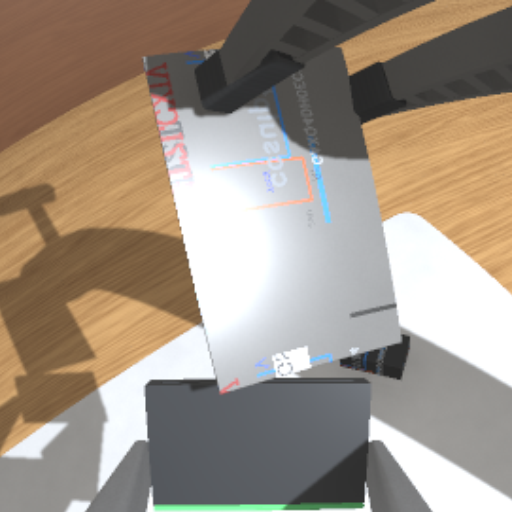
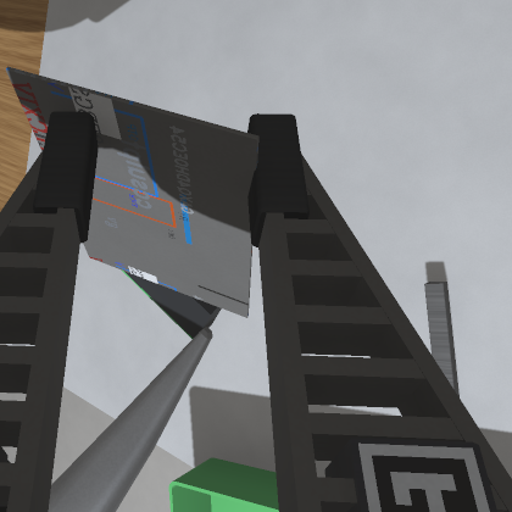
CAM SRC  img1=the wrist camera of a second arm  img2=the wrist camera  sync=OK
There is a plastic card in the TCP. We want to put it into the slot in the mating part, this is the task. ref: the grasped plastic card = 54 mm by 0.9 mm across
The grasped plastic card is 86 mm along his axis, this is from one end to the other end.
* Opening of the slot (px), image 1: (258, 380)
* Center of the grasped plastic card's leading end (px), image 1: (317, 365)
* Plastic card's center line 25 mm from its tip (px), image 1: (299, 270)
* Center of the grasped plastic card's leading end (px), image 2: (165, 285)
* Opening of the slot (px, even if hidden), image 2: (150, 240)
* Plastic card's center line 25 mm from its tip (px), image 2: (156, 248)
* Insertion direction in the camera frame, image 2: [-0.04, 0.42, 0.91]
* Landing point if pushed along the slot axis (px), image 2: (163, 291)
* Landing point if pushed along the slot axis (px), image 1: (317, 386)

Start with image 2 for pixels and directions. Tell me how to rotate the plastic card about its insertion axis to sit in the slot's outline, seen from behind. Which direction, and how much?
Clockwise, 19.7 degrees

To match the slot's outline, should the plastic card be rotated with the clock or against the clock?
with

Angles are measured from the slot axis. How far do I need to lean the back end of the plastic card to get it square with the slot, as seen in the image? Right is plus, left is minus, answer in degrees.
11.4°

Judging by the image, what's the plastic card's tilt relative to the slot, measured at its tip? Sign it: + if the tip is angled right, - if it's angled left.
11.4°

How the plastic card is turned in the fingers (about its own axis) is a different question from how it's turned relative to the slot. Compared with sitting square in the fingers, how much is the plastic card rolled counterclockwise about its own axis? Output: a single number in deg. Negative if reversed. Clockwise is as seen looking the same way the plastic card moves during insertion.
-23.1

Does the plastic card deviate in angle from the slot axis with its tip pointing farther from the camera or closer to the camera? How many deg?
3.7° closer

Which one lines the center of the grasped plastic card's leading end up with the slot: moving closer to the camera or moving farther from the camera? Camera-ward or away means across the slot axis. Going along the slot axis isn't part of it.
Farther

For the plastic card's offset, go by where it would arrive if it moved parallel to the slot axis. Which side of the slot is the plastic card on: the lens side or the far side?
the lens side
